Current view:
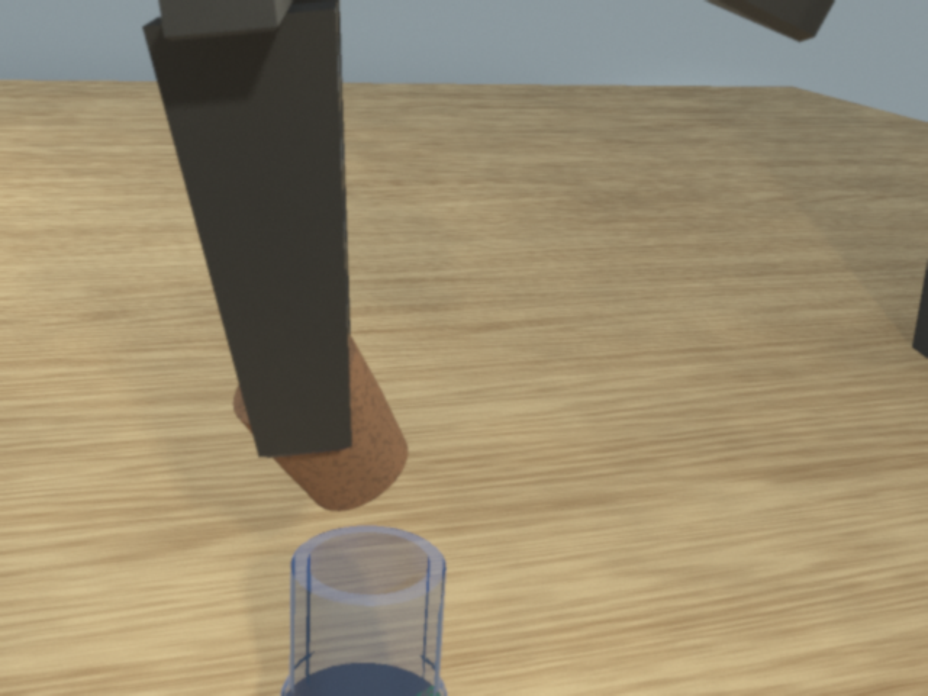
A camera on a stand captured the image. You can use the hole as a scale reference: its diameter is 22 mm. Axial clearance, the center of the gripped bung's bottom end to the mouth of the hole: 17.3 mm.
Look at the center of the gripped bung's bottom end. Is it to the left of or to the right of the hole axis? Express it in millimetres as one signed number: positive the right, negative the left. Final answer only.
-2.2

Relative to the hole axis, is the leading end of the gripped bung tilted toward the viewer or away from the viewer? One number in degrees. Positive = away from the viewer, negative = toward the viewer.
17

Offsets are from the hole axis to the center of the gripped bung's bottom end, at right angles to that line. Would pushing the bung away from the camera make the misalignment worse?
Yes

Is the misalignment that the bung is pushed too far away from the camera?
Yes

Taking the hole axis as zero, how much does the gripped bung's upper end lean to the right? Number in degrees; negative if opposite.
-29

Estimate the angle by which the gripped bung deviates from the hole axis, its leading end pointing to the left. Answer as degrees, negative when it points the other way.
-29

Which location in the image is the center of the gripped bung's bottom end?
(359, 469)

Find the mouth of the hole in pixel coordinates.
(368, 561)

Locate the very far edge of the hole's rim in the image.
(369, 532)

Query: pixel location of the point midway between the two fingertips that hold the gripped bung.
(310, 408)

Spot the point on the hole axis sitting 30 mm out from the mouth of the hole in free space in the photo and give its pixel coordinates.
(374, 407)

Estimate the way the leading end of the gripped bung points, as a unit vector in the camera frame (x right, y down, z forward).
[0.41, 0.72, 0.56]

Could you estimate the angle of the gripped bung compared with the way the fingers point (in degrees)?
26

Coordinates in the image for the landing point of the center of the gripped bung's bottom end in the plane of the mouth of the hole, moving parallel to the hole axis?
(356, 556)
